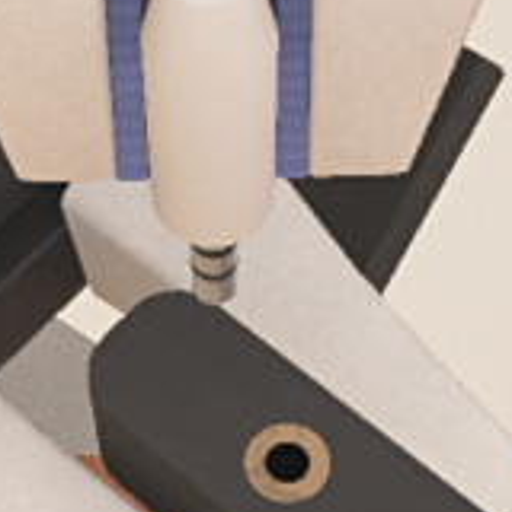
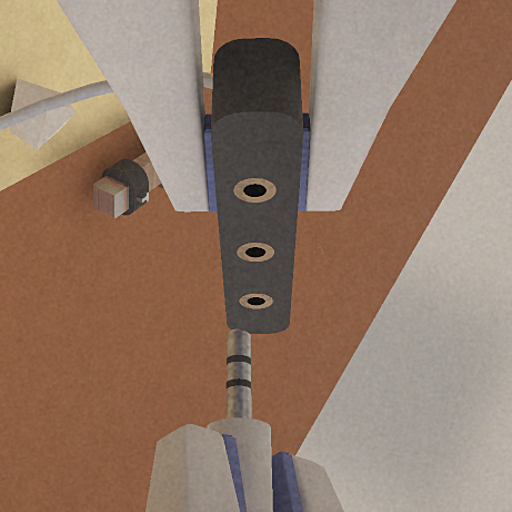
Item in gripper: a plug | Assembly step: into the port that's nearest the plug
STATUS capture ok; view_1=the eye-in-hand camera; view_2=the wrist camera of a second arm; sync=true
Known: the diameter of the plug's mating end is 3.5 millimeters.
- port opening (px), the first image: (287, 462)
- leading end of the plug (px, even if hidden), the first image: (214, 287)
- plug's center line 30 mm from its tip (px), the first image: (209, 67)
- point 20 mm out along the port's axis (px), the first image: (287, 359)
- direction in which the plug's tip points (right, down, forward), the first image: [0.04, 0.55, 0.83]
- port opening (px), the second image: (254, 190)
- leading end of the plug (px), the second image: (238, 332)
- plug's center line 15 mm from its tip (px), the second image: (238, 435)
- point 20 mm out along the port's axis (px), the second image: (255, 293)
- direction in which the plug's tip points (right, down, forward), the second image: [0.01, -0.83, 0.56]
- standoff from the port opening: 29.1 mm
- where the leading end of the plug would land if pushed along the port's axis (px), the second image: (240, 172)
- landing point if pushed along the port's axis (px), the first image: (224, 446)
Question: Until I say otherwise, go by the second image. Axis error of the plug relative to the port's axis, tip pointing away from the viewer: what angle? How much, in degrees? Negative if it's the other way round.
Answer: -1
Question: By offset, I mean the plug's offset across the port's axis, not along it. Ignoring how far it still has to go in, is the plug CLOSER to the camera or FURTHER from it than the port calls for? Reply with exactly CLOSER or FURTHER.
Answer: CLOSER
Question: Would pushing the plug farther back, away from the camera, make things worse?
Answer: No
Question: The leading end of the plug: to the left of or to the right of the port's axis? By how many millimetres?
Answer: left, 2.5 mm
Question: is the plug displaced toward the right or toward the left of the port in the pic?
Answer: toward the left
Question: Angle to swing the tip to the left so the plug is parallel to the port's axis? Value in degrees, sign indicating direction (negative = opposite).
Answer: -1
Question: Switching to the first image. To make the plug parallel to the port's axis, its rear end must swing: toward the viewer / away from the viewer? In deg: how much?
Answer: 0 deg
